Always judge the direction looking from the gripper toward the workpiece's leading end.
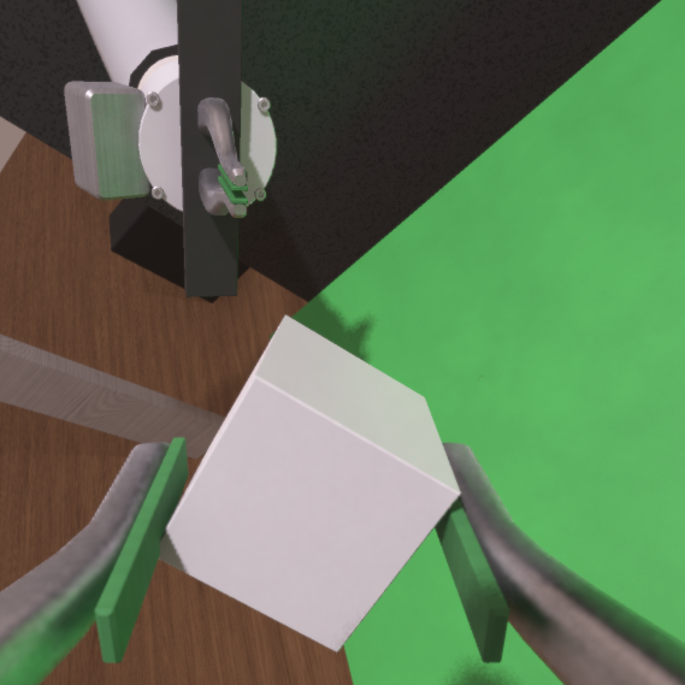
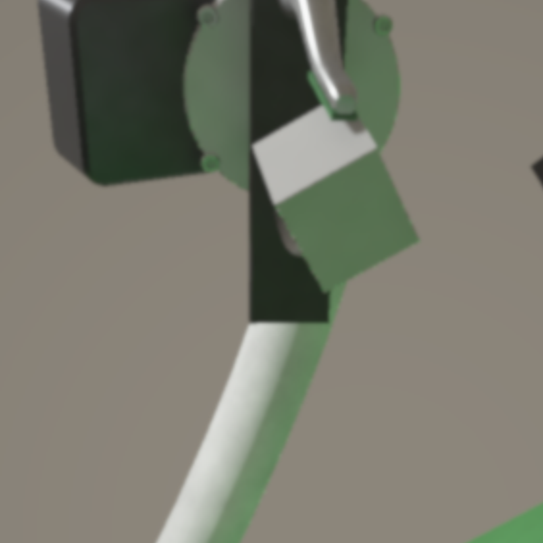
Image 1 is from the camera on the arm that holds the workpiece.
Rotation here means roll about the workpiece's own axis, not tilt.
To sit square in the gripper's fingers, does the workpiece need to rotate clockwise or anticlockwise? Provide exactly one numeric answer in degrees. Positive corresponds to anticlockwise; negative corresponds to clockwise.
+30
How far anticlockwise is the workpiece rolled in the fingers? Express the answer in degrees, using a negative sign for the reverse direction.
-30
